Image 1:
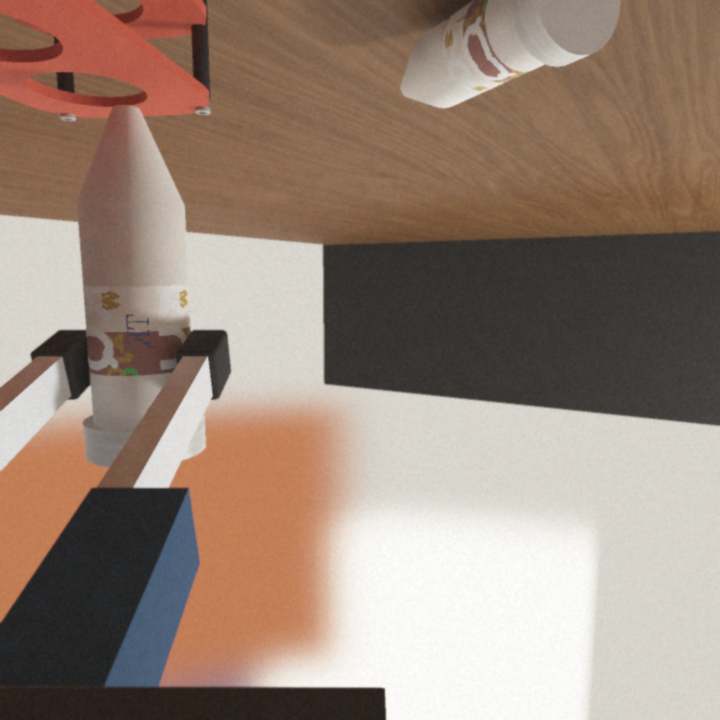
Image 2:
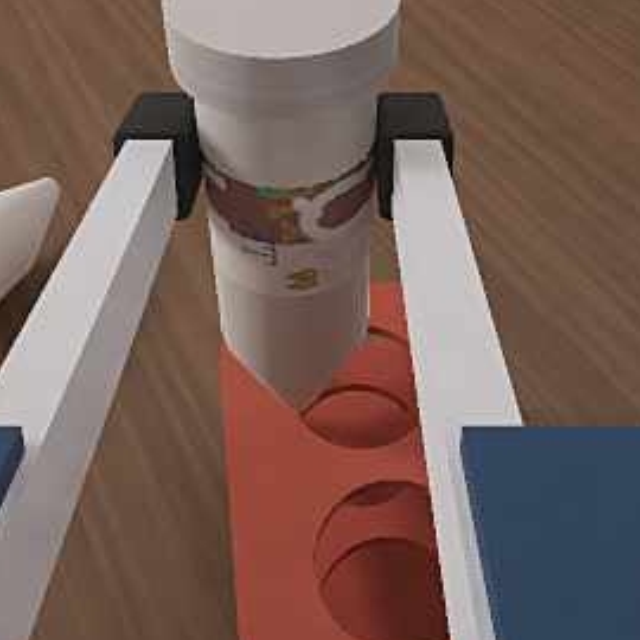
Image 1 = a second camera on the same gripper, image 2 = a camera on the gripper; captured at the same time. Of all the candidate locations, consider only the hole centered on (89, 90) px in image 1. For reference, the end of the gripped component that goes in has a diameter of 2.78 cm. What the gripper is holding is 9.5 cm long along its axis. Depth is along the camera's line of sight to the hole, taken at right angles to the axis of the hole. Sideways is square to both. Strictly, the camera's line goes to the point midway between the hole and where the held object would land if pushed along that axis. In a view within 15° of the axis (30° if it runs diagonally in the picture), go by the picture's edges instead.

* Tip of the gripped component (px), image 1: [126, 108]
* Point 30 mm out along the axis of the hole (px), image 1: [95, 201]
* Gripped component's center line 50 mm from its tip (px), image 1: [137, 296]
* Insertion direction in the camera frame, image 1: [0.00, -0.99, -0.14]
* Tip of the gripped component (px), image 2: [298, 395]
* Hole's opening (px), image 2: [360, 383]
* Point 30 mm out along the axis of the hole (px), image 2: [363, 292]
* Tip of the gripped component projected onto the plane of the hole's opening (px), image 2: [299, 414]
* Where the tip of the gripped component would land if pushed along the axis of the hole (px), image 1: [124, 81]
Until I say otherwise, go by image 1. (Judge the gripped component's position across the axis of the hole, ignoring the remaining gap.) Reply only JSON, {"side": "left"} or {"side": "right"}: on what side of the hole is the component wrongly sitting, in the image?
{"side": "right"}
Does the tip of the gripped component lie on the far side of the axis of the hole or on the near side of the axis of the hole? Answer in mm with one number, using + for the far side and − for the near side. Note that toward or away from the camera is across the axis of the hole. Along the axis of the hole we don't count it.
-12
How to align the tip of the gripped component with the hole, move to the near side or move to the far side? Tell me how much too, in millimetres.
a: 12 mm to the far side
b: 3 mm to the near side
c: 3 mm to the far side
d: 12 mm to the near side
a
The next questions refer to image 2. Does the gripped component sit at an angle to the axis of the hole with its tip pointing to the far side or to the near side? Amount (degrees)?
Near side, 1.0 deg
